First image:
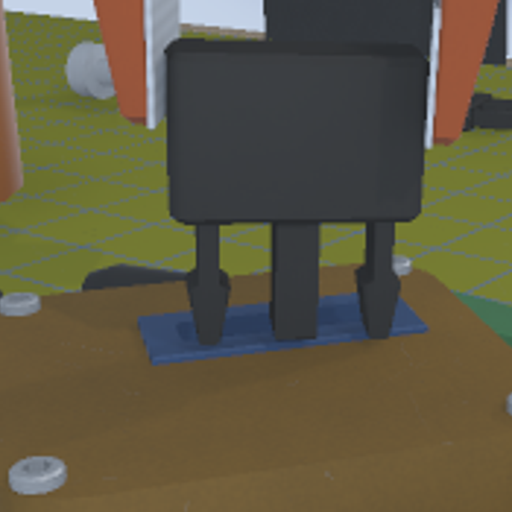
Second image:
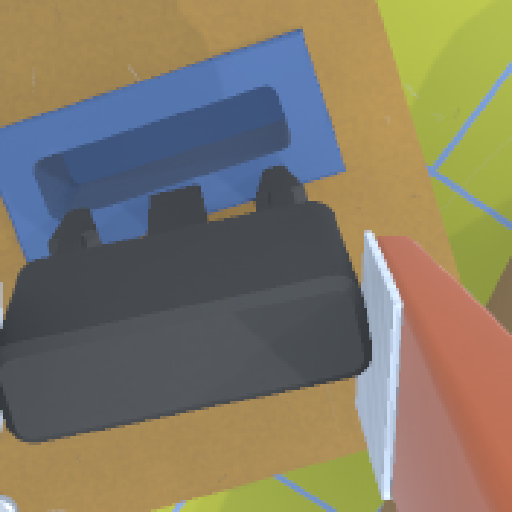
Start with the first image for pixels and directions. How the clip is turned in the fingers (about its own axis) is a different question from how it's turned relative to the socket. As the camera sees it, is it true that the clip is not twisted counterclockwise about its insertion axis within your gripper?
No
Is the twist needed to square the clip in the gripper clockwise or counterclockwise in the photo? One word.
clockwise
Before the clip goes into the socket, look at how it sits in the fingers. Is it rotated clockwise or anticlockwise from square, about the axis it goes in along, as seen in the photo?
It's rotated anticlockwise from square.
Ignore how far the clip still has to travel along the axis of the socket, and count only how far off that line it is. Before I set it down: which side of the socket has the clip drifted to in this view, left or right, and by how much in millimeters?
Right, 1.5 millimeters
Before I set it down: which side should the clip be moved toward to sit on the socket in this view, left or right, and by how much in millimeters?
Left, 1.5 millimeters
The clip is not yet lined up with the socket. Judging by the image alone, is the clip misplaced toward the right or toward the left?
Toward the right
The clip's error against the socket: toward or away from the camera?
Toward
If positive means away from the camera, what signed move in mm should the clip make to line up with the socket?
+7.2 mm
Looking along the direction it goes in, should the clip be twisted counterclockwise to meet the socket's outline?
Yes.
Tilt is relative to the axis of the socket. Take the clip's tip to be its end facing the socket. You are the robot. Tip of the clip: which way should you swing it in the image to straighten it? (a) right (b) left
a
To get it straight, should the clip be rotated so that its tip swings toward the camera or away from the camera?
Toward the camera
